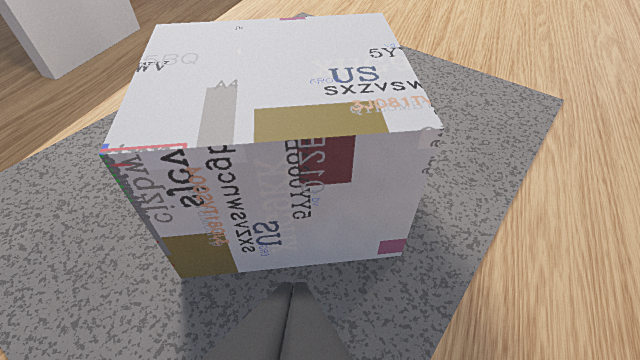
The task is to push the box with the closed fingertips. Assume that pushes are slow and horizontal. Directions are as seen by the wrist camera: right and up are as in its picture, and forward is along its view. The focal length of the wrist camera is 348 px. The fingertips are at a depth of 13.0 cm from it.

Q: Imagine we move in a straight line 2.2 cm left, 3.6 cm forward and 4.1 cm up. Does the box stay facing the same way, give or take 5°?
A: No

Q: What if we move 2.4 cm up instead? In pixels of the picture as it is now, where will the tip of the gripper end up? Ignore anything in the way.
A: (293, 234)

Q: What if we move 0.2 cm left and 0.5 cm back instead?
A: (286, 303)

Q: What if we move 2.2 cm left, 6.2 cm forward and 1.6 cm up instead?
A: (263, 231)

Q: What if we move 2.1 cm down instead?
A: (293, 356)

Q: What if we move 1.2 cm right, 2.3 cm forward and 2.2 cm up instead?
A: (325, 230)

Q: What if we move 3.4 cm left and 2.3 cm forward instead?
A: (220, 280)
